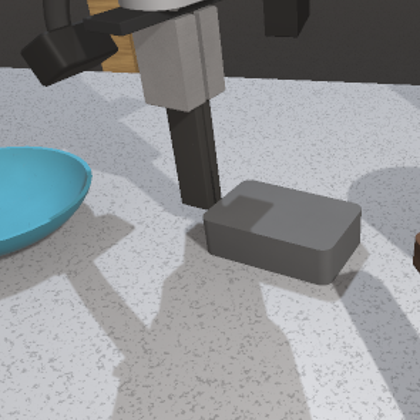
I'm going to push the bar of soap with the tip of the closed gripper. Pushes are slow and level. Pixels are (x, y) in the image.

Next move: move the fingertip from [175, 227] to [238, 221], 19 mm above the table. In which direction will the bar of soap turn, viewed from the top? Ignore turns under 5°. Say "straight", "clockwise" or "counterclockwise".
straight
